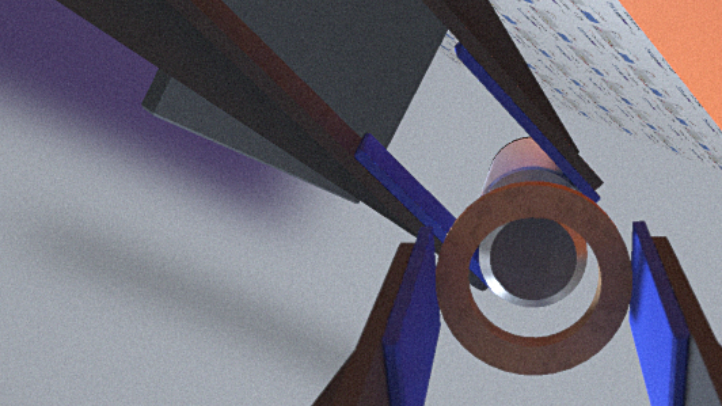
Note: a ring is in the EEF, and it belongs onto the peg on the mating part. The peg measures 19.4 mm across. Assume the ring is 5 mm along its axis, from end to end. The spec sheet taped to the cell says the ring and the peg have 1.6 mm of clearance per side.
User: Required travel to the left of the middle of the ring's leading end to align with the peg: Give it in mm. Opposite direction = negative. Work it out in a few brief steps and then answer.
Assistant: Leading end at [533, 275], peg at [533, 258]
Gap along the axis ≈ 2.1 mm
Pushed straight on, it lands at [533, 272]
Its miss has a component of 0.3 px to the right
Scale that way ≈ 5.69 px/mm
Offset = 0.3 / 5.69 = 0.1 mm
Answer: 0.1

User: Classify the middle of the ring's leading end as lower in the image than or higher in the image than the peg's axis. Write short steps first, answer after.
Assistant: Leading end at [533, 275], peg at [533, 258]
Gap along the axis ≈ 2.1 mm
Pushed straight on, it lands at [533, 272]
Its miss has a component of 14.1 px toward the bottom of the picture
Scale that way ≈ 5.51 px/mm
Offset = 14.1 / 5.51 = 2.6 mm
Answer: Lower

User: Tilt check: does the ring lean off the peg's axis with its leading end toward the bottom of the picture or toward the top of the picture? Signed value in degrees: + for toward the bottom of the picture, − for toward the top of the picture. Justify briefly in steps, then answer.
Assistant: Leading end at [533, 275]
10 mm back along its center line: [533, 292]
If it were straight, that would be at [534, 292]
The difference has a component of 0.0 px toward the bottom of the picture
At about 5.95 px/mm, that's 0.0 / 5.95 = 0.0 mm
Its rear end leans asin(0.0 / 10) = 0° that way
Answer: 0

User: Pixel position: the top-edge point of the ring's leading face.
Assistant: [534, 180]

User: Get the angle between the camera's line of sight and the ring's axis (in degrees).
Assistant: 15

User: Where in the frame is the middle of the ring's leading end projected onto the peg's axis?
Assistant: [533, 261]
